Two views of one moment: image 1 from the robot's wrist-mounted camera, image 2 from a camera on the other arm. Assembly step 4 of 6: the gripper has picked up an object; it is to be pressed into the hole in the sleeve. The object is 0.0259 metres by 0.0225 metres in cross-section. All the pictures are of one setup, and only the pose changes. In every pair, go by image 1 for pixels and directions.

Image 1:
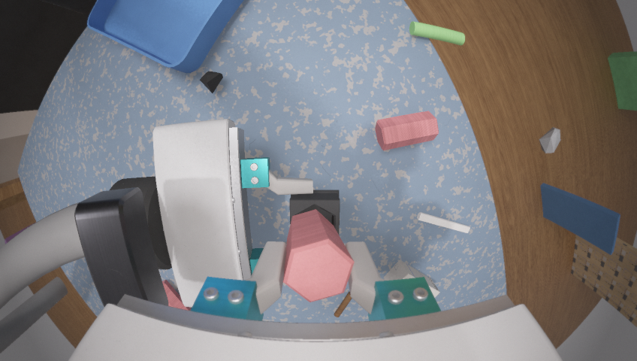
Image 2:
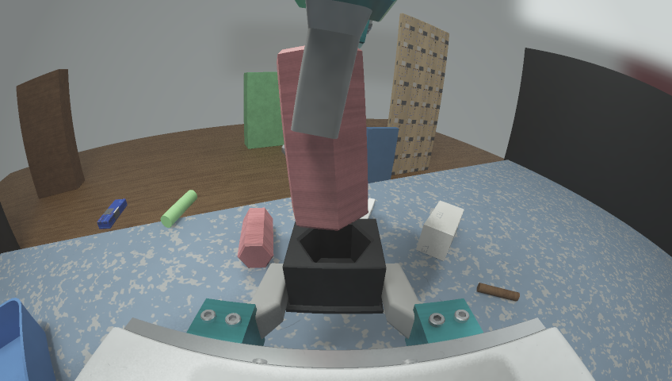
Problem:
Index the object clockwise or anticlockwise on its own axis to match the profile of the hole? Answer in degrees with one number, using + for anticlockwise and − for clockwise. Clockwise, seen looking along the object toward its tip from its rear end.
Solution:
+14
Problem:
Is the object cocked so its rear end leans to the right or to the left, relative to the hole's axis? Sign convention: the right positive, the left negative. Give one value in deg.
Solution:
+5
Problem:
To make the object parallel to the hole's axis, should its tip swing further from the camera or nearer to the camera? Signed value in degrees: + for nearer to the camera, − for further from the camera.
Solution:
+4
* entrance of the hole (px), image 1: (314, 226)
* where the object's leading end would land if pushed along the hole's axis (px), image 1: (310, 223)
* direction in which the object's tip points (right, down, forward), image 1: [-0.09, -0.11, 0.99]

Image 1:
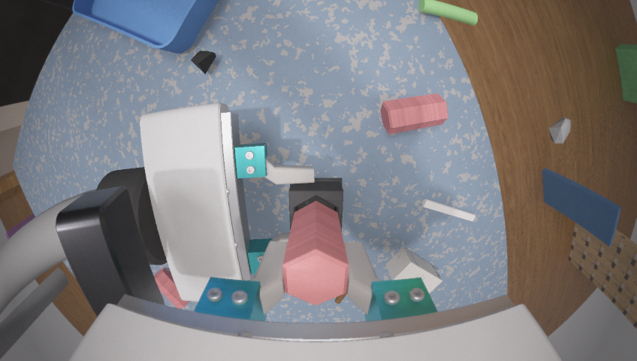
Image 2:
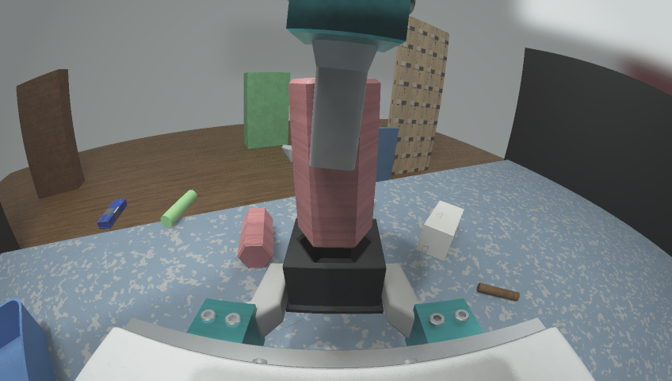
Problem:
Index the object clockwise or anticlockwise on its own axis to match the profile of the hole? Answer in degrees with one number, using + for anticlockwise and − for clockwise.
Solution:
0
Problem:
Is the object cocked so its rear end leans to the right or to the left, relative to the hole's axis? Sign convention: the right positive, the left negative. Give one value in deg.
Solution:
0
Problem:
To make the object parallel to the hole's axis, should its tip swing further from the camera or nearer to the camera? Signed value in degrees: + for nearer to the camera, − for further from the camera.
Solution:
0
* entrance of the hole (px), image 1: (316, 219)
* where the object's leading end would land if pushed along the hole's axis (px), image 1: (315, 219)
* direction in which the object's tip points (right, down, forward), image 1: [0.00, -0.27, 0.96]
